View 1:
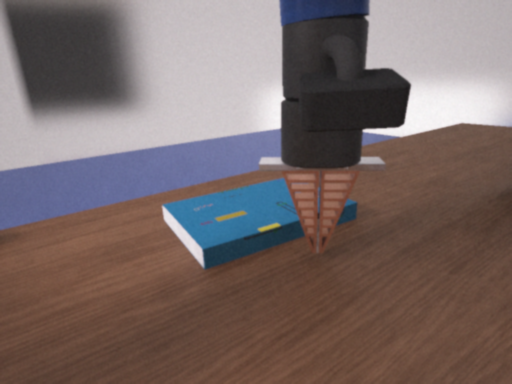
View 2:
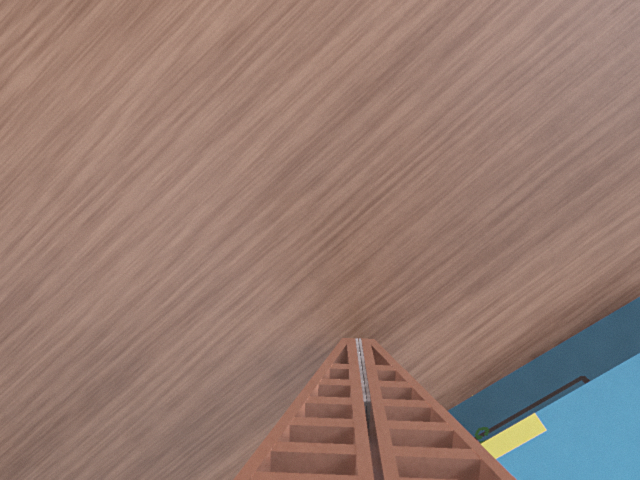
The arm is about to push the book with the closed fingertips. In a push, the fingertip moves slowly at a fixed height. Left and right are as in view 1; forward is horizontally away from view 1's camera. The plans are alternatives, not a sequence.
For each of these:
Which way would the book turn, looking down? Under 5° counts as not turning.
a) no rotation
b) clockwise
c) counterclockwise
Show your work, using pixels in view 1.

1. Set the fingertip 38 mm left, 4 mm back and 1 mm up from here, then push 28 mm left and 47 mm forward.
Center of mass: (258, 211)
Path: (274, 251) to (244, 229)
Looking along the push, its line passes 34 mm left of the center of mass.
Pushing on the left turns it clockwise.
Answer: b

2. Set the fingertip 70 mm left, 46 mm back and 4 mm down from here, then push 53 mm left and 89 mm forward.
Center of mass: (258, 211)
Path: (236, 286) to (190, 234)
Looking along the push, its line passes 83 mm left of the center of mass.
Pushing on the left turns it clockwise.
Answer: b

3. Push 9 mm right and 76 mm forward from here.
Center of mass: (258, 211)
Path: (316, 249) to (312, 214)
Looking along the push, its line passes 61 mm right of the center of mass.
Pushing on the right turns it counterclockwise.
Answer: c

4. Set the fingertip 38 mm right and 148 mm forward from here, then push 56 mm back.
Center of mass: (258, 211)
Path: (326, 192) to (336, 208)
Looking along the push, its line passes 91 mm left of the center of mass.
Pushing on the left turns it clockwise.
Answer: b

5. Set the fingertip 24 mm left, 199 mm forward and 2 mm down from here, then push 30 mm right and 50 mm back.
Center of mass: (258, 211)
Path: (277, 183) to (301, 194)
Looking along the push, its line passes 82 mm left of the center of mass.
Pushing on the left turns it clockwise.
Answer: b

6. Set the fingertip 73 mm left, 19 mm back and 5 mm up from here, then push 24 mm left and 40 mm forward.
Center of mass: (258, 211)
Path: (233, 257) to (211, 236)
Looking along the push, its line passes 72 mm left of the center of mass.
Pushing on the left turns it clockwise.
Answer: b

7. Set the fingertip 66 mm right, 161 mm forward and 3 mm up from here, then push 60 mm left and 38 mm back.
Center of mass: (258, 211)
Path: (344, 186) to (304, 197)
The line of the push goes through the center of mass.
That leaves almost no lever to turn it.
Answer: a

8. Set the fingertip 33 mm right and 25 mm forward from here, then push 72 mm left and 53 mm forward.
Center of mass: (258, 211)
Path: (346, 235) to (270, 215)
Looking along the push, its line passes 2 mm right of the center of mass.
That leaves almost no lever to turn it.
Answer: a
